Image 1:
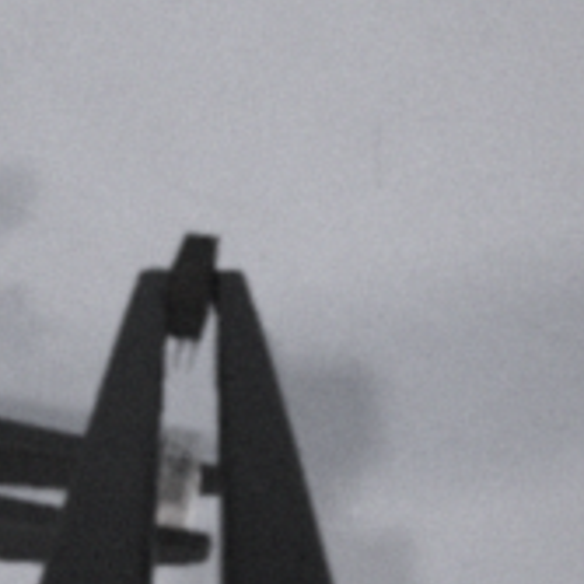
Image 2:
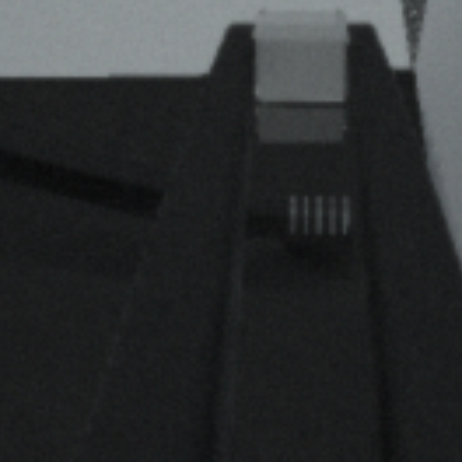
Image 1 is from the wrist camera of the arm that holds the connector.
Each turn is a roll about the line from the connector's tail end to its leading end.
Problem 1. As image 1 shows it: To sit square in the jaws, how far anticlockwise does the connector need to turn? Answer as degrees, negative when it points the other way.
10
